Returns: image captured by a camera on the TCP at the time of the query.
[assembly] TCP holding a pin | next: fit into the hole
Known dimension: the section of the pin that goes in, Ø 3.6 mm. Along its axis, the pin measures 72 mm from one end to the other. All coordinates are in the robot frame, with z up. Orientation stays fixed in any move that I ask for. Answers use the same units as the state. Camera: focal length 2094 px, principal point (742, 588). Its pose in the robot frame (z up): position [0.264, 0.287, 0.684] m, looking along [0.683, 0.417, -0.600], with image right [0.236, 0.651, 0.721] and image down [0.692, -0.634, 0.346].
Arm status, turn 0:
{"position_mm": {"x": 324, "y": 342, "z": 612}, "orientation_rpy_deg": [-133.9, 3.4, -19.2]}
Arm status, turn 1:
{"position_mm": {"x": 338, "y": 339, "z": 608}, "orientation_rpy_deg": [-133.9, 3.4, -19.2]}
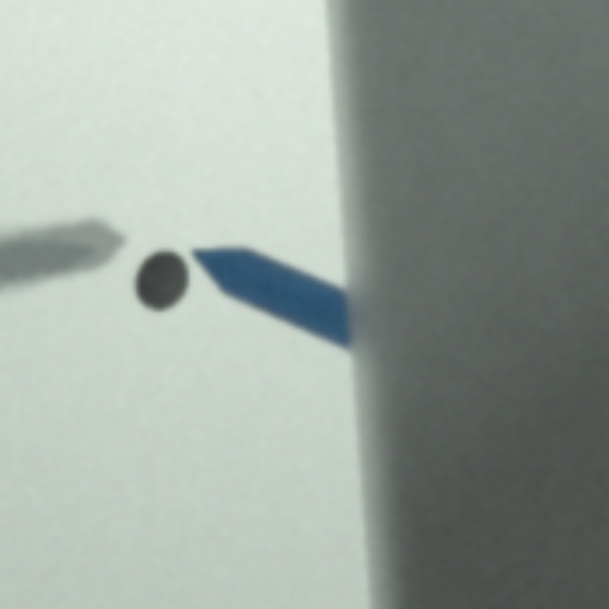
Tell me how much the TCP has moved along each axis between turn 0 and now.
{"x": 14, "y": -3, "z": -4}
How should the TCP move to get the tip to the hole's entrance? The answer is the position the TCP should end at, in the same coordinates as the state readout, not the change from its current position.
{"x": 341, "y": 338, "z": 603}
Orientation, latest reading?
[-133.9, 3.4, -19.2]
